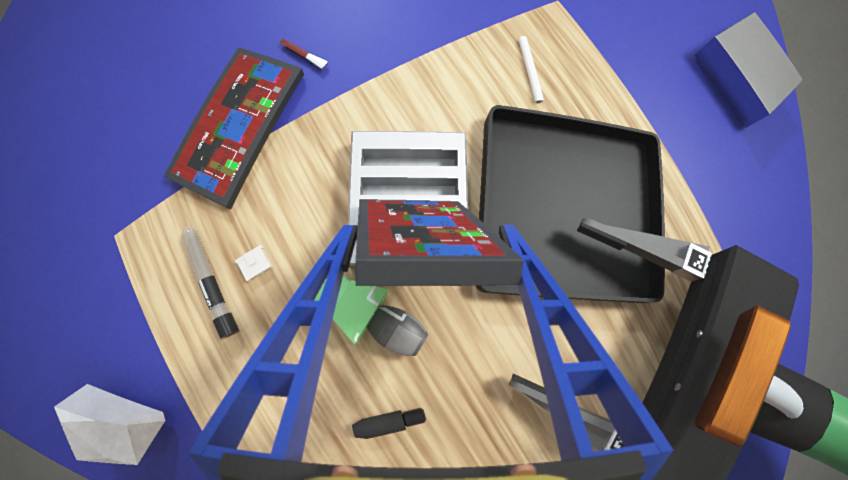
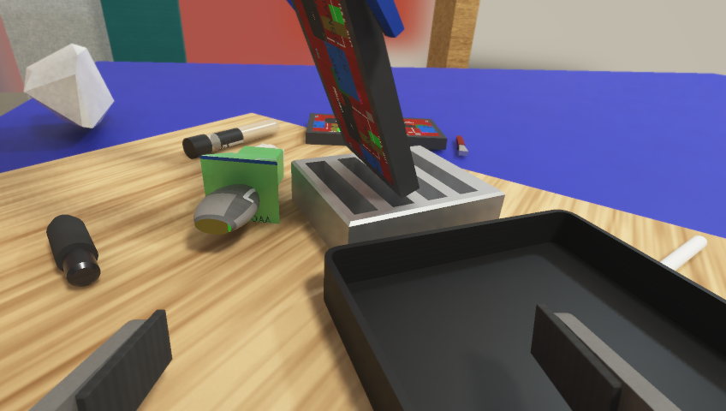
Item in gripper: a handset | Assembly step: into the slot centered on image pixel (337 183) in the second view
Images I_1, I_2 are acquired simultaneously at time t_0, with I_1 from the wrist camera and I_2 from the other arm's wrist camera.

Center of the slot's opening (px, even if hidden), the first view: (409, 247)
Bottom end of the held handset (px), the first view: (409, 207)
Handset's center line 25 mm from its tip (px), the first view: (413, 217)
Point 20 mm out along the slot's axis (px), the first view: (410, 242)
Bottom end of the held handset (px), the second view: (378, 165)
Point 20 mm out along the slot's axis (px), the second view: (338, 143)
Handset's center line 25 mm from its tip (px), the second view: (365, 122)
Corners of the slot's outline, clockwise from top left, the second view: (304, 163), (324, 160), (378, 210), (354, 214)
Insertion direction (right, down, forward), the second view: [-0.06, 0.88, 0.46]
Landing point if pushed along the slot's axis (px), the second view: (377, 177)
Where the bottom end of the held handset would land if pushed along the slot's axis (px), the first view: (408, 210)
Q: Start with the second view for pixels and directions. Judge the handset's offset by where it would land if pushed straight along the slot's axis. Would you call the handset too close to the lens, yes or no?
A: No
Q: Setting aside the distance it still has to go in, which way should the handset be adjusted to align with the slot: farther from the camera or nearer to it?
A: Nearer
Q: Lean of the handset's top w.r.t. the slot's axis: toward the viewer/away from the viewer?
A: Toward
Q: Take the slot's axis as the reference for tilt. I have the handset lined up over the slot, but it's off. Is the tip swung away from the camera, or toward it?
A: Away from the camera.
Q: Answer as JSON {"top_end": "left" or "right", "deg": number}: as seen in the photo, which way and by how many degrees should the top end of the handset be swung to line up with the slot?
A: {"top_end": "right", "deg": 19}
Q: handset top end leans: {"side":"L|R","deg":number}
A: {"side":"L","deg":19}
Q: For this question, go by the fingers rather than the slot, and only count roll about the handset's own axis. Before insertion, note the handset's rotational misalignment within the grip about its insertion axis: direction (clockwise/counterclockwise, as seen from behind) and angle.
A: Clockwise, 3°
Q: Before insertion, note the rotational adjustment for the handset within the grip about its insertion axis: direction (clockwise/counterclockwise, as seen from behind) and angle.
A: Counterclockwise, 3°
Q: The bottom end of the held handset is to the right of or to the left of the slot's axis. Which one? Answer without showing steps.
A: Right
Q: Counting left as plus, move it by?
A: 19.5 mm
